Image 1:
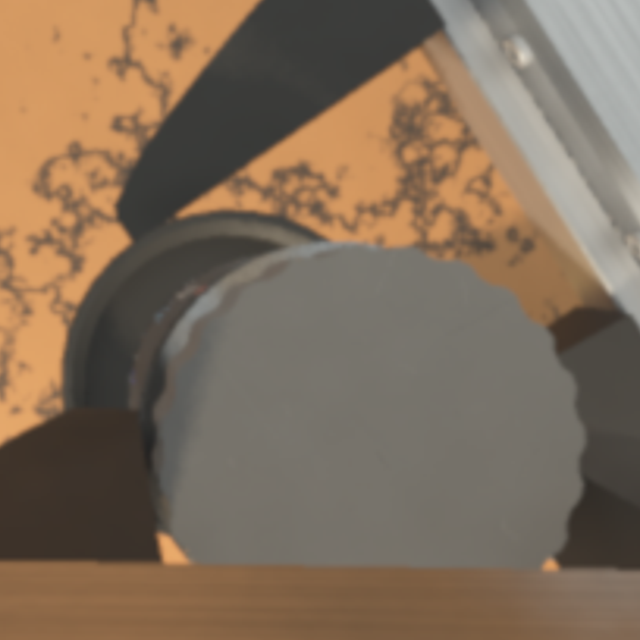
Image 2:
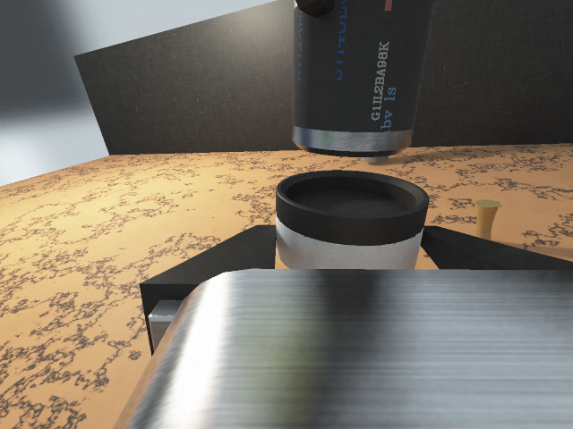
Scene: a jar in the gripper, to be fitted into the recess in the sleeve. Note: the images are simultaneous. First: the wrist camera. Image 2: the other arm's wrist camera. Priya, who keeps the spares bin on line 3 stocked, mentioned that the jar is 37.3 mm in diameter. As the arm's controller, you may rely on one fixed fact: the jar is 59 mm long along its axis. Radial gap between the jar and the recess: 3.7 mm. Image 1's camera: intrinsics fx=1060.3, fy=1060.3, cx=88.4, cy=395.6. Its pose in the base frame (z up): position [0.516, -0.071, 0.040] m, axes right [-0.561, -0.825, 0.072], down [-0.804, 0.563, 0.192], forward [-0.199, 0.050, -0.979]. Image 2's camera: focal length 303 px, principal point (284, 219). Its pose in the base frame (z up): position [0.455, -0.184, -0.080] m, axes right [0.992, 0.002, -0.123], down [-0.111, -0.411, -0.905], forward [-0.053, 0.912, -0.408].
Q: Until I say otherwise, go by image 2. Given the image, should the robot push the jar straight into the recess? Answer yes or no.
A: Yes. It's lined up and straight, so slide it straight in.
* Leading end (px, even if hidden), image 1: (263, 393)
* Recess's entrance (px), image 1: (230, 381)
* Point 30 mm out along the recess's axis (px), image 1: (260, 401)
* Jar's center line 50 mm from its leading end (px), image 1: (347, 444)
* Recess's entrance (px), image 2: (349, 188)
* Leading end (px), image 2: (348, 146)
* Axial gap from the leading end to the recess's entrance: 15 mm
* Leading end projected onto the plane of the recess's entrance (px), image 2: (345, 189)
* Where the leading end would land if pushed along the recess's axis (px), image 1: (248, 384)
